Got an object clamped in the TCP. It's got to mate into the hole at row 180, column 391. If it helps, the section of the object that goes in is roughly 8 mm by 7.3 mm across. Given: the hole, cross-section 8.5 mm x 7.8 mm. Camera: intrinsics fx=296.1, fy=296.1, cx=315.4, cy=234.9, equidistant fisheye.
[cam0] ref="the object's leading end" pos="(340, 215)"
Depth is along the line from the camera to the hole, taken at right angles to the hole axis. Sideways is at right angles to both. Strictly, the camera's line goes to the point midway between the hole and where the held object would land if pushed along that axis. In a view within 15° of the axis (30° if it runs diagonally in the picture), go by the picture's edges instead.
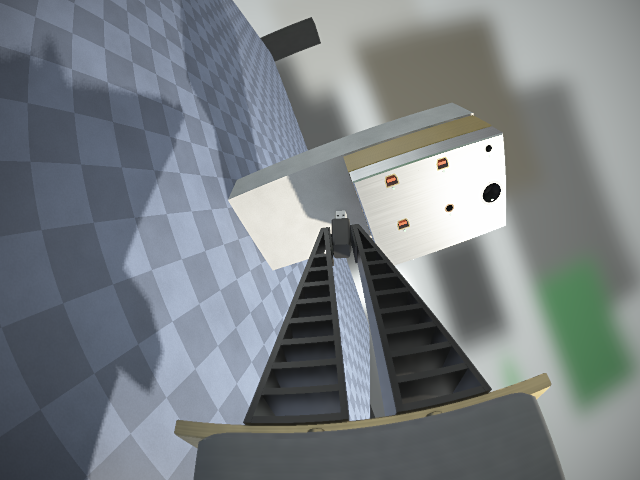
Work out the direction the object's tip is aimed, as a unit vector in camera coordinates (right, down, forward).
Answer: [0.05, -0.62, 0.78]
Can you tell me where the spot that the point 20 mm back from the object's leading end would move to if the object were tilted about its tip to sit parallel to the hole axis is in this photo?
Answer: (344, 232)
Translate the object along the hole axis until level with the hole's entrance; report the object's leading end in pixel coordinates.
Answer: (337, 197)
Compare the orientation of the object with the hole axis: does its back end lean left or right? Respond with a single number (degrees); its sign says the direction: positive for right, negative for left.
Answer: -6
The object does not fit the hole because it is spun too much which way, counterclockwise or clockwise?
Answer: clockwise
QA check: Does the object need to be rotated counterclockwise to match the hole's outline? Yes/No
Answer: Yes
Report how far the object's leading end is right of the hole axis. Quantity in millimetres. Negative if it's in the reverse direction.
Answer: -41
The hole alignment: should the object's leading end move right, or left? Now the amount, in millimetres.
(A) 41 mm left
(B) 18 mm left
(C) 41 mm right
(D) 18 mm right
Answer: C
